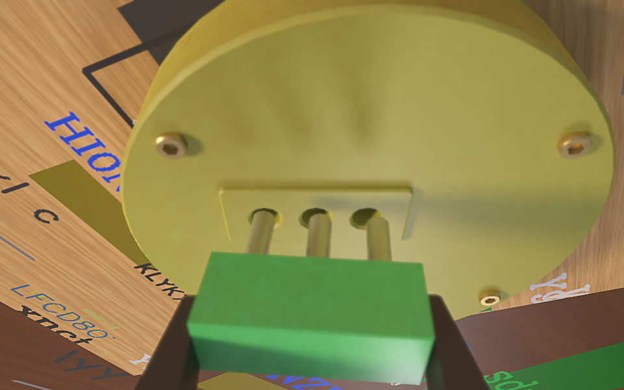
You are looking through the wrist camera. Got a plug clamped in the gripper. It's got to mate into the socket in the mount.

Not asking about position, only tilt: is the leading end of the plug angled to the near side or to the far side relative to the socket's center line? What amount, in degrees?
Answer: 9° to the far side
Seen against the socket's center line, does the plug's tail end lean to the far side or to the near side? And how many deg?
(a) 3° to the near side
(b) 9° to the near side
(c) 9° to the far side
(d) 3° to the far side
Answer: b
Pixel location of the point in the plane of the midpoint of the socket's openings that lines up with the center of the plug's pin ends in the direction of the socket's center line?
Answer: (320, 194)
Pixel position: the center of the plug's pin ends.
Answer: (320, 222)
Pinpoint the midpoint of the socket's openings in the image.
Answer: (316, 219)
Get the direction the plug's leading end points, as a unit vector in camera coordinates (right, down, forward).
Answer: [0.07, -0.63, 0.78]
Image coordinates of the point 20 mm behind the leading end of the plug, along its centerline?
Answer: (314, 297)
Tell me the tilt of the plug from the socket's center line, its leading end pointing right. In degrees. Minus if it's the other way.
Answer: 4
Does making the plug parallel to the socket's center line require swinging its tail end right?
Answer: Yes
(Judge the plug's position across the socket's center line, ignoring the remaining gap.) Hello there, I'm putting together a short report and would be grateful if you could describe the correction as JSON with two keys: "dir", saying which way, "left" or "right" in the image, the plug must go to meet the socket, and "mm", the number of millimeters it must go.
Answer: {"dir": "left", "mm": 1.0}
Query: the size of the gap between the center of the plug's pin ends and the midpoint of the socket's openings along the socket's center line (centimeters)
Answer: 0.79
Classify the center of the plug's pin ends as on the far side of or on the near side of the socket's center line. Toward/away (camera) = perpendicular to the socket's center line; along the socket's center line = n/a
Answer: Near side
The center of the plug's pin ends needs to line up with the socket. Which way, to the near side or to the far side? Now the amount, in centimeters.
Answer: 0.87 cm to the far side
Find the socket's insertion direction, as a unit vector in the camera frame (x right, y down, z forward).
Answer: [-0.01, -0.74, 0.67]
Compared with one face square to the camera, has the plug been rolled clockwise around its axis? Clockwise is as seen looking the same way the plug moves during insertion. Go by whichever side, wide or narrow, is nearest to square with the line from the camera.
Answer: No
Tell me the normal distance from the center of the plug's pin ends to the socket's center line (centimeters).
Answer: 0.87
